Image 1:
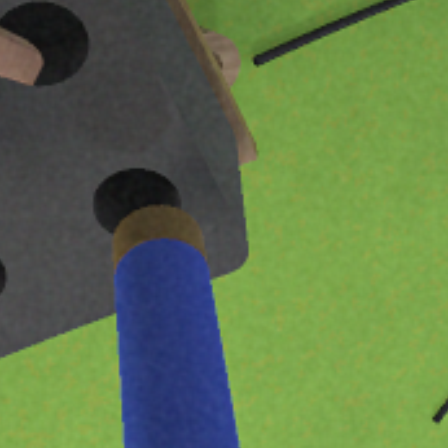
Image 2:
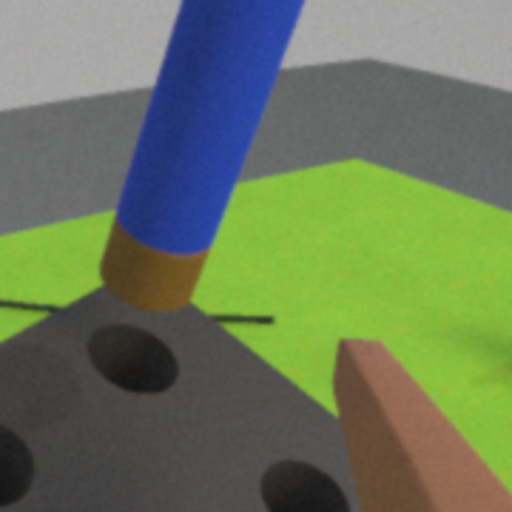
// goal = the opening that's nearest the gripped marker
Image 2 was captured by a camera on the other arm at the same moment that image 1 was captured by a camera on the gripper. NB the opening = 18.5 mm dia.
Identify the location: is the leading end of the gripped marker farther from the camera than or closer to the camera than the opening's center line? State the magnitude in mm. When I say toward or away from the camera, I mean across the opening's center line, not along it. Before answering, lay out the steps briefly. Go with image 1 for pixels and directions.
Image 1: leading end at [157, 240], opening at [136, 205]
Image 2: leading end at [145, 283], opening at [133, 358]
Let g be the gap along the axis, d the offset away from image 1's camera, and s the offset to the right in image 1
s ≈ 4.3 mm
In image 1 it looks 7.1 mm out along the axis: 0.54 g + 0.84 d - 0.02 s = 7.1
In image 2 it looks 13.2 mm out along the axis: 0.76 g + 0.45 d + 0.47 s = 13.2
Solving: g = 15.6 mm, d = -1.5 mm
Answer: closer, 1.5 mm
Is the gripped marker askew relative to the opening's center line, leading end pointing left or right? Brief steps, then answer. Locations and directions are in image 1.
Leading end at [157, 240]
50 mm back along its center line: [176, 402]
If it were straight, that would be at [157, 413]
The difference has a component of 18.8 px right
At about 6.16 px/mm, that's 18.8 / 6.16 = 3.1 mm
Its tail end leans asin(3.1 / 50) = 4° that way, so its leading end points left
Answer: left
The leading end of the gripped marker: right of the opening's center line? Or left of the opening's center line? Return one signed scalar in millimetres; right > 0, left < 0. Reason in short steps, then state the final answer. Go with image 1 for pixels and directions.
Leading end at [157, 240], opening at [136, 205]
Gap along the axis ≈ 15.5 mm
Pushed straight in, it lands at [157, 199]
Its miss has a component of 20.8 px right
Scale that way ≈ 4.83 px/mm
Offset = 20.8 / 4.83 = 4.3 mm
Answer: 4.3
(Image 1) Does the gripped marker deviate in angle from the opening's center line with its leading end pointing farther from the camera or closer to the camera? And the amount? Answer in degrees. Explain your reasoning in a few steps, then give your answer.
If it were straight, the gripped marker would be seen about 35° from end-on
It's seen about 32° from end-on
Its tail end leans 35 - 32 = 3° closer to the camera, so its leading end points farther from the camera
Answer: farther, 3°
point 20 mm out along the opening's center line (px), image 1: [135, 259]
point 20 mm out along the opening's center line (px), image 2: [170, 280]
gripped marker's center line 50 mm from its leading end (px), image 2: [230, 35]
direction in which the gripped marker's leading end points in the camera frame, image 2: [-0.26, 0.75, 0.60]
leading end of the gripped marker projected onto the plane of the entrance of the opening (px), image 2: [117, 342]
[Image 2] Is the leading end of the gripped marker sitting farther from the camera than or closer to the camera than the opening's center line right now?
farther
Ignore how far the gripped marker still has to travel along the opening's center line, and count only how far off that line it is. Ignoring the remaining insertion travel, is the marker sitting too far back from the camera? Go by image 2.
Yes.
